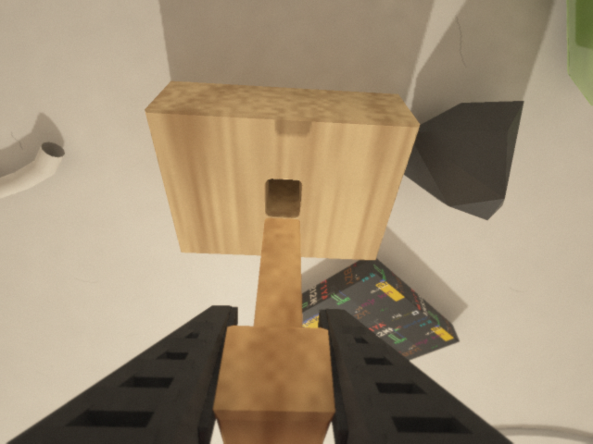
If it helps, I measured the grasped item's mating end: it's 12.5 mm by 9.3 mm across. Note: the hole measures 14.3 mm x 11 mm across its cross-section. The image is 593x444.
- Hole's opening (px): (283, 199)
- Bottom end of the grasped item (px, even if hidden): (281, 234)
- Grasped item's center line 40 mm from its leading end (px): (275, 382)
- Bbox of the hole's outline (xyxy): [265, 178, 302, 217]
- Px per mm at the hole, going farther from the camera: 2.6
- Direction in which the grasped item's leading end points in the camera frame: [0.00, -0.66, 0.75]
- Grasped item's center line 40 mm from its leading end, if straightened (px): (275, 382)
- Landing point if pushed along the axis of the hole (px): (283, 199)
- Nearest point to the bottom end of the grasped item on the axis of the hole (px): (281, 233)
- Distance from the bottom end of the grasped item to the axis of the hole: 0 mm
